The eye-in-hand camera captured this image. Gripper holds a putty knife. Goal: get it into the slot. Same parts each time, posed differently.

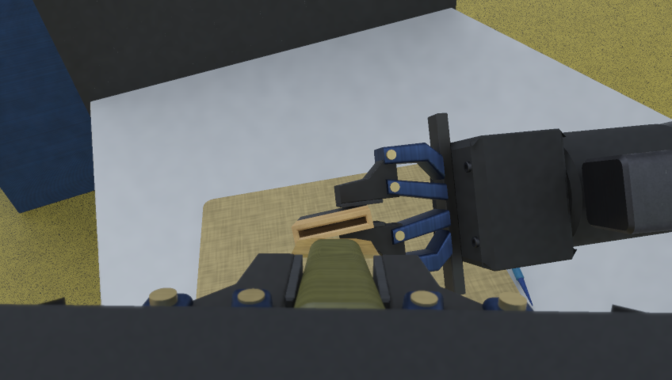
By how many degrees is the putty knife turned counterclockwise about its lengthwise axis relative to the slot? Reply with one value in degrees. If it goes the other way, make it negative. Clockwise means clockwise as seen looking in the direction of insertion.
-13

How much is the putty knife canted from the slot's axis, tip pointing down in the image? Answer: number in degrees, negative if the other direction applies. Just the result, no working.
0

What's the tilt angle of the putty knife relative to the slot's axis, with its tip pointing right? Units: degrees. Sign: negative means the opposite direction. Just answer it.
-2

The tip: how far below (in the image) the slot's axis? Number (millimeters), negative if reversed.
2.9

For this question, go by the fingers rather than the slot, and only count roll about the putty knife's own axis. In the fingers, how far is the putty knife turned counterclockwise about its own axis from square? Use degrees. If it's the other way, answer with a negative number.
0
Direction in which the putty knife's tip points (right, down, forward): [-0.01, -0.04, 1.00]

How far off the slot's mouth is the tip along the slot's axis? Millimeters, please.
Unclear when looking along the axis: probably 3 to 23 mm. A side view would settle it.

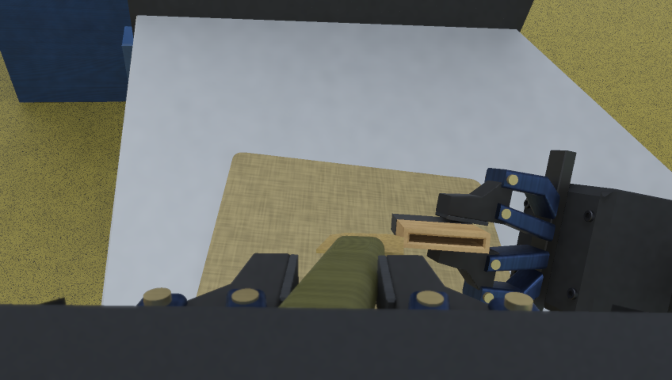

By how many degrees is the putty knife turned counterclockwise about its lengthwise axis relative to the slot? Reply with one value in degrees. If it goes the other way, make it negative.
3

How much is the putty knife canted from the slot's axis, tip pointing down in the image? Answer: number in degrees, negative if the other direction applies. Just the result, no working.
1

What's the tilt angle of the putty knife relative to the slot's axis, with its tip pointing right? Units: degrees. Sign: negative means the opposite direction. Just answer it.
8

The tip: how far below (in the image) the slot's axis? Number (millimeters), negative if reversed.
-2.8

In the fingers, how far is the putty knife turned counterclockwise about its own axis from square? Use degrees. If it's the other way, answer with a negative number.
0
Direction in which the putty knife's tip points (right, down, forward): [0.15, -0.07, 0.99]
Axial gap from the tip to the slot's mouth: 1.3 mm

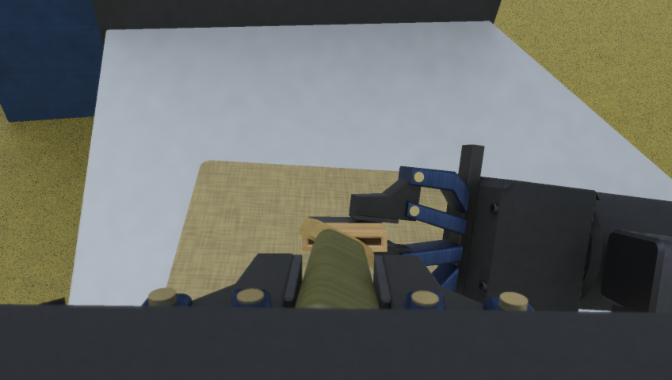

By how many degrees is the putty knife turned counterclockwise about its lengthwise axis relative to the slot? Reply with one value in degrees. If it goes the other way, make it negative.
-25

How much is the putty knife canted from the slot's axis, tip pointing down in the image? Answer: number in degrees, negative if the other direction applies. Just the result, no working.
0

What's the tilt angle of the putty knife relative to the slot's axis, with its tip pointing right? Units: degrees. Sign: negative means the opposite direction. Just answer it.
0

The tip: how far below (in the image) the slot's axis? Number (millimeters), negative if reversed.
-4.9

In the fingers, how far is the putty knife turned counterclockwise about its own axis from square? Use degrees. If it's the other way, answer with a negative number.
-25
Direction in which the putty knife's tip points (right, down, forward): [0.01, -0.08, 1.00]

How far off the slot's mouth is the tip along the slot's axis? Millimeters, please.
Unclear when looking along the axis: probably 0 to 12 mm. A side view would settle it.

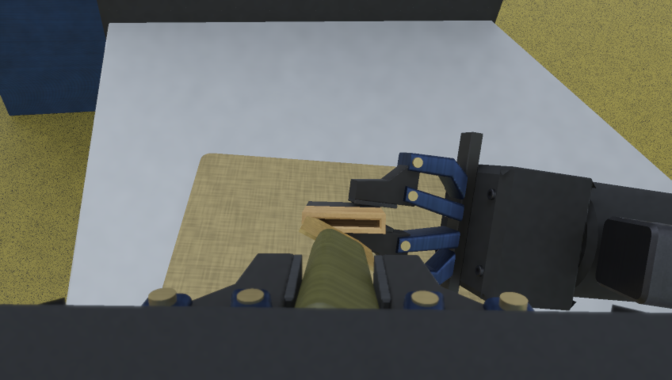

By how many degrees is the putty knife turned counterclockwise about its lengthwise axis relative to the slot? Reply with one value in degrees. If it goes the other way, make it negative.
-27

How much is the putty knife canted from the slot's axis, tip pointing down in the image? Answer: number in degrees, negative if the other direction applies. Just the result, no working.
0

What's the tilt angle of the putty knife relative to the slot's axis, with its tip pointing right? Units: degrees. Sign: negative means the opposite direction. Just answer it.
0

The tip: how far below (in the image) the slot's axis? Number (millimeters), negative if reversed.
1.9

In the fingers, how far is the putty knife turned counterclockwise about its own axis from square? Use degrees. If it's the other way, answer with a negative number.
-28
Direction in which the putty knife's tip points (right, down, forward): [0.01, -0.08, 1.00]

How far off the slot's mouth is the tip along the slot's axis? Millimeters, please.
Unclear when looking along the axis: probably 0 to 16 mm. A side view would settle it.
